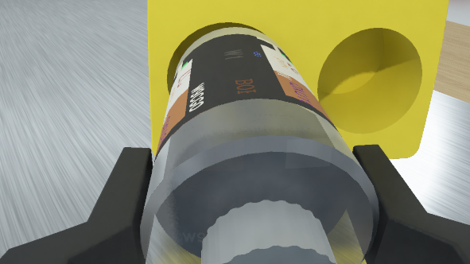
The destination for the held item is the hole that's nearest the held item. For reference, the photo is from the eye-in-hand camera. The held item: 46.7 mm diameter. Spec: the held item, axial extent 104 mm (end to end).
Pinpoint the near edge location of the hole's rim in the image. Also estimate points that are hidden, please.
[221, 22]
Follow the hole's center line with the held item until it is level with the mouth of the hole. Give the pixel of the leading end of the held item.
[233, 81]
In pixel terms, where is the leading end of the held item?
[234, 84]
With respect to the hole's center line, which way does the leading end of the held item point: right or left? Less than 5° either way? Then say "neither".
neither
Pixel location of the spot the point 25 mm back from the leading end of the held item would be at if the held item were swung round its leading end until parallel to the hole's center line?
[237, 113]
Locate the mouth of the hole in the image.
[227, 81]
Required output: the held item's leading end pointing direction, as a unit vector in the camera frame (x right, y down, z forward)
[-0.04, -0.25, 0.97]
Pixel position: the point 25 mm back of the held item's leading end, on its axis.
[238, 109]
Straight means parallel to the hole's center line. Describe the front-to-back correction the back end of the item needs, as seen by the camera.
Leaning away from the camera
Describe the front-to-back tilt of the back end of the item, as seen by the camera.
Leaning toward the camera
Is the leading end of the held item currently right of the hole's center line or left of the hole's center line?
right
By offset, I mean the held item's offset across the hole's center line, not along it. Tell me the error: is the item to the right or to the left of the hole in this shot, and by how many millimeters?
To the right, 2 millimeters
